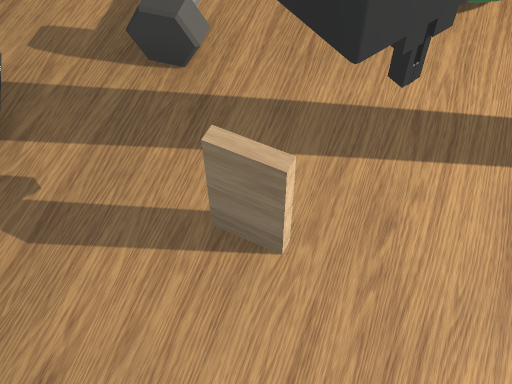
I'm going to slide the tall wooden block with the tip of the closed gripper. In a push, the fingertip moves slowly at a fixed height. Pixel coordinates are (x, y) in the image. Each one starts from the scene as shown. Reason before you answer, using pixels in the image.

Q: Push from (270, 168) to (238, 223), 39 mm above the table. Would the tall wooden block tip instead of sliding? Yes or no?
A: Center of mass: (249, 194)
The push is 39 mm up, and the edge of the base is 7 mm past the center of mass.
Tipping takes table friction over about 0.2, and most tables have more.
Answer: Yes

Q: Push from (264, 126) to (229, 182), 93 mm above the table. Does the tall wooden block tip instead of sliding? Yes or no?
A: Center of mass: (249, 194)
The push is 93 mm up, and the edge of the base is 7 mm past the center of mass.
Tipping takes table friction over about 0.1, and most tables have more.
Answer: Yes
